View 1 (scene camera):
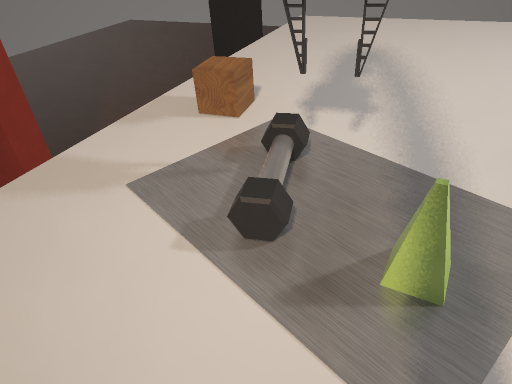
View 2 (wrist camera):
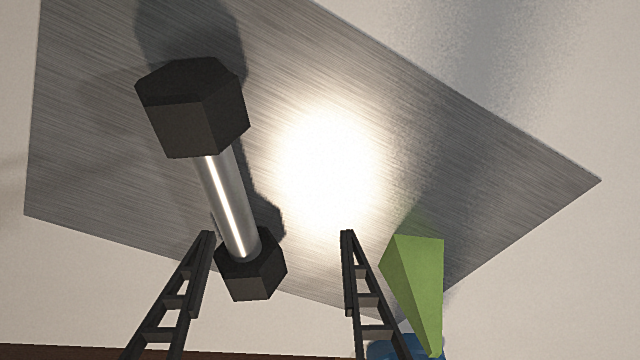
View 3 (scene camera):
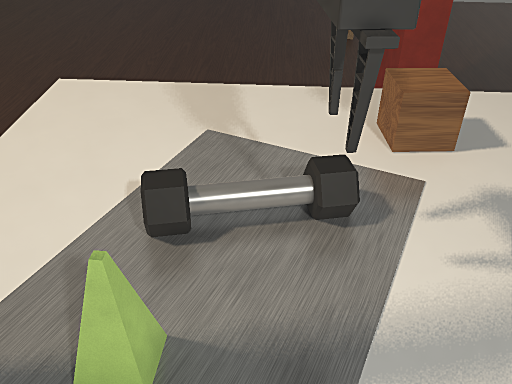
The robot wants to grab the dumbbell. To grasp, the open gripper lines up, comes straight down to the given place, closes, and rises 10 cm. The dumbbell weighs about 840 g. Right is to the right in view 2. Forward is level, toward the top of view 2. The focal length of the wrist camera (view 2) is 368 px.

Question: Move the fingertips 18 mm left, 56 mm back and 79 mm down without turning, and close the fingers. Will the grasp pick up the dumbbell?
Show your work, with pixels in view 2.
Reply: Open fingertips: (228, 198) and (301, 197)
Their height above the table: 21 mm
Way in: a finger hits the dumbbell at (223, 210).
Answer: No
